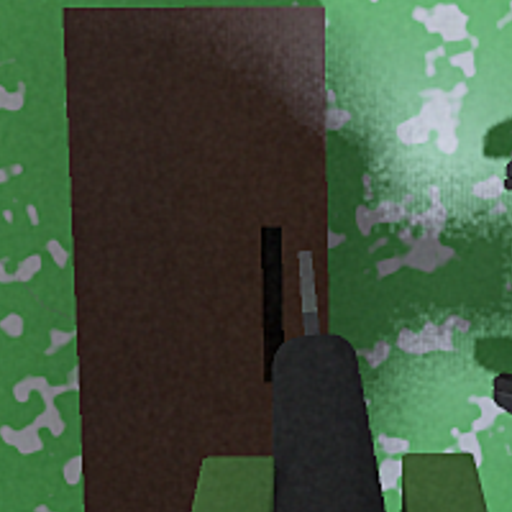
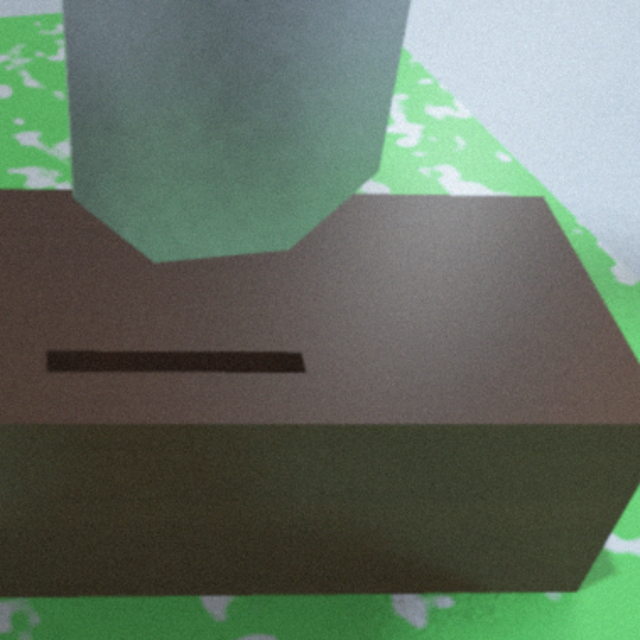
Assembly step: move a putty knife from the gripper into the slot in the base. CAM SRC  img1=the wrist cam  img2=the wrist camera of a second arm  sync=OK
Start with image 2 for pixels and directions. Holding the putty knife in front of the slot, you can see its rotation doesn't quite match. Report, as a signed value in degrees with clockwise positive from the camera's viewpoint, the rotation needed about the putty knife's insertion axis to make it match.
+5.0 degrees
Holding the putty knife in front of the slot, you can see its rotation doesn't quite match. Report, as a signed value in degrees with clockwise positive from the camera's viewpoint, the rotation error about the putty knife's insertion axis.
-5.0 degrees
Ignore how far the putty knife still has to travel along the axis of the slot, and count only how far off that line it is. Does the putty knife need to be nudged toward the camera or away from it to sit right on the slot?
Away from it
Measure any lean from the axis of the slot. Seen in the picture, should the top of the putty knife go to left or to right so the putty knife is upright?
right
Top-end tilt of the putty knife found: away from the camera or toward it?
The top end is tilted 2.2° toward the camera.
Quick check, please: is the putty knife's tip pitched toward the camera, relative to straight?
No
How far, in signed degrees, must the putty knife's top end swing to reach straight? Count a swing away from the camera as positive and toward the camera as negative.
+2.2°
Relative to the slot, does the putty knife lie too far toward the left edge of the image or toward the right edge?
It lies too far toward the right edge.
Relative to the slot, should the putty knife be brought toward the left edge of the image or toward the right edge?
It should be brought toward the left edge.
